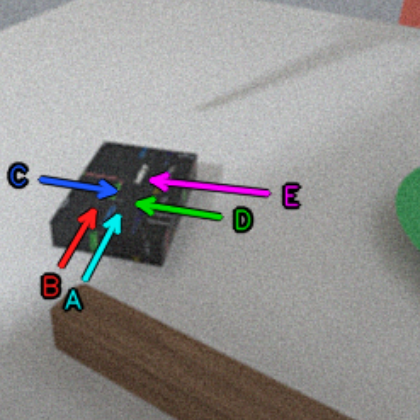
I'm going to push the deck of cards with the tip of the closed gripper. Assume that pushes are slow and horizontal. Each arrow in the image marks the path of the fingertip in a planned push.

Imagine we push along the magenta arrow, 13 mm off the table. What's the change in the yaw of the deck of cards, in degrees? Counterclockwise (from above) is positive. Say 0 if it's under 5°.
18
